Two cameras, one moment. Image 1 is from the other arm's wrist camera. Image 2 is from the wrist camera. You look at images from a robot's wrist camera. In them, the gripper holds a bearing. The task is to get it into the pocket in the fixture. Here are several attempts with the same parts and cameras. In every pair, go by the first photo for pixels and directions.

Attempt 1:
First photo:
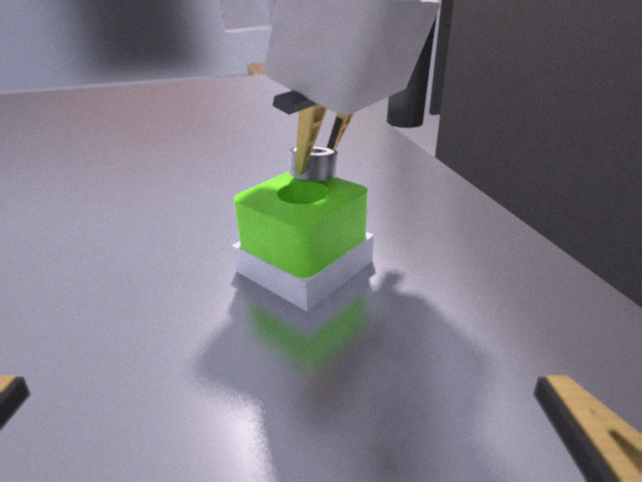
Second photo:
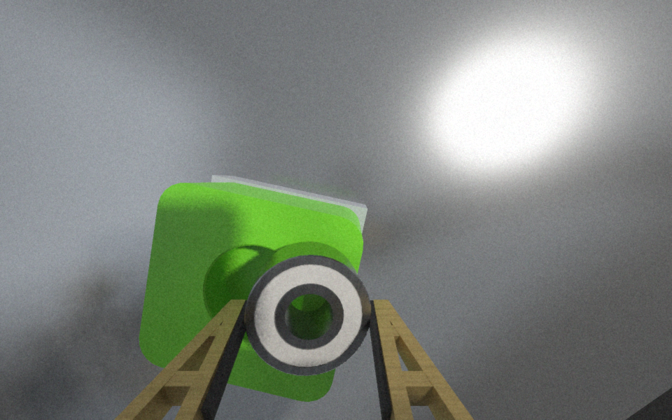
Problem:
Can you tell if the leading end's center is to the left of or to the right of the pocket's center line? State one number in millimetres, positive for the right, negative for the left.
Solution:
7
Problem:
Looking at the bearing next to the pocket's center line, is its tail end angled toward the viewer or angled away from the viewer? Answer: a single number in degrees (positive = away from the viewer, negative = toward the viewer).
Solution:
9
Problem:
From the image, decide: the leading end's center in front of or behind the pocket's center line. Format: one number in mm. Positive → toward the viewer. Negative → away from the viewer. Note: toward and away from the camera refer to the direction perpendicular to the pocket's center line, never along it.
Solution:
-18
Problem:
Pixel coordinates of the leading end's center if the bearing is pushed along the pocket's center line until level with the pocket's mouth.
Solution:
[312, 180]

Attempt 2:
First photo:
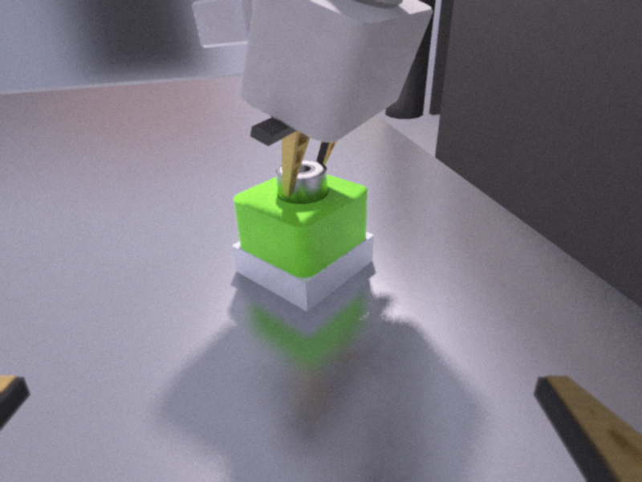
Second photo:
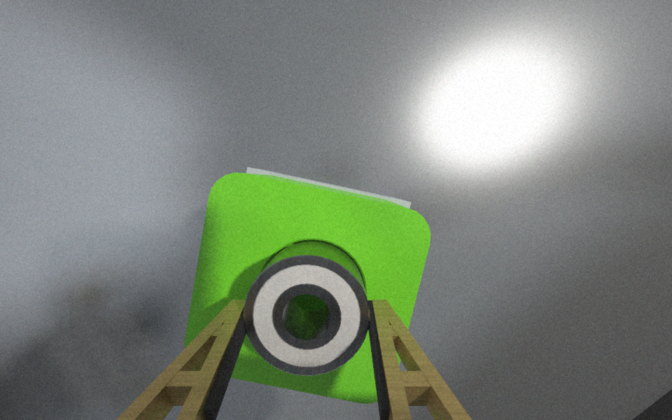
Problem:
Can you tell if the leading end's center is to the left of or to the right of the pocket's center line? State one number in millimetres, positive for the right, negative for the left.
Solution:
0
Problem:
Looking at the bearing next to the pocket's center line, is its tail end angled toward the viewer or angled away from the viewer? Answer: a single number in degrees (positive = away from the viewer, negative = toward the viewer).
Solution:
0
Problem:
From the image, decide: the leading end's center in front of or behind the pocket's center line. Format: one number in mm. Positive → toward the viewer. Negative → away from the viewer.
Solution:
0
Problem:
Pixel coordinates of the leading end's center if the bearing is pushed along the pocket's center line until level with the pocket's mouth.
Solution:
[302, 192]

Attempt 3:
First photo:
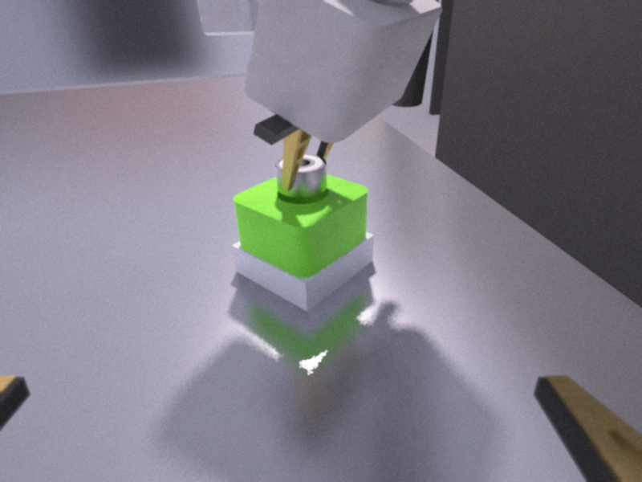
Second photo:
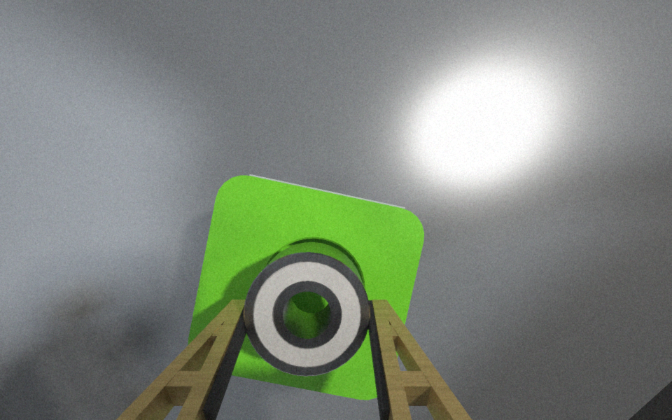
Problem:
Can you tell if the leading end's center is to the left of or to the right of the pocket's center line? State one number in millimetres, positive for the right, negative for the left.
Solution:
0
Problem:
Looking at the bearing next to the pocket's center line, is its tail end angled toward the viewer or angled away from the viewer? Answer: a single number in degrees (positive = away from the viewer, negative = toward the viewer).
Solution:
0
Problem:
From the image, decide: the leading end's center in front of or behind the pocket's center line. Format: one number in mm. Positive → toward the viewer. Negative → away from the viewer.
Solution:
0
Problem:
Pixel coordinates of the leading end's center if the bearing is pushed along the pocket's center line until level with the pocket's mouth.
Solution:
[302, 192]

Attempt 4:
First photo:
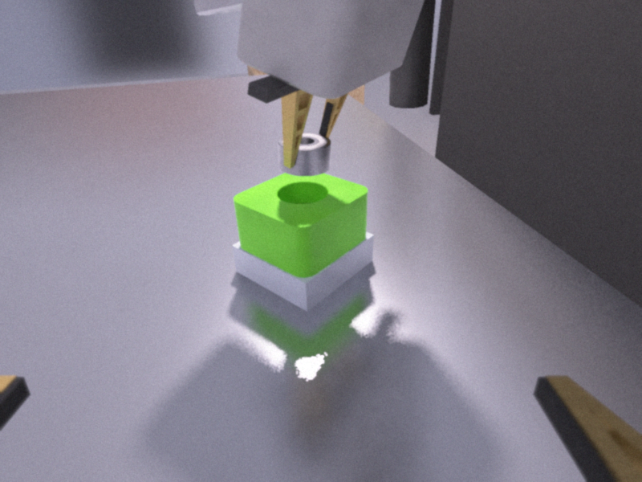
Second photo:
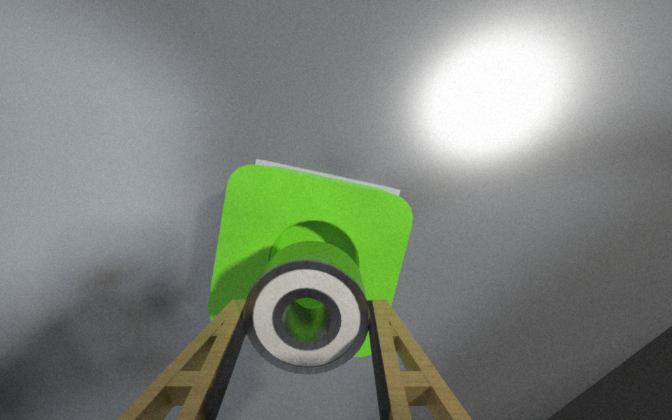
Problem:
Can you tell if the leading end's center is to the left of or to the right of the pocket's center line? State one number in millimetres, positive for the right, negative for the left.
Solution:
2
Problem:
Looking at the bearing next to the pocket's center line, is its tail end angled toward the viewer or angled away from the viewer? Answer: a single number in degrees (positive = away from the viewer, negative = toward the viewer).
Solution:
-1
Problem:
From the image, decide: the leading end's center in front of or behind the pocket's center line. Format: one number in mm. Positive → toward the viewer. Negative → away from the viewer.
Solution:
0
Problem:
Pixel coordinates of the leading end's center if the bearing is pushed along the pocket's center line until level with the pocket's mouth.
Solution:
[305, 192]
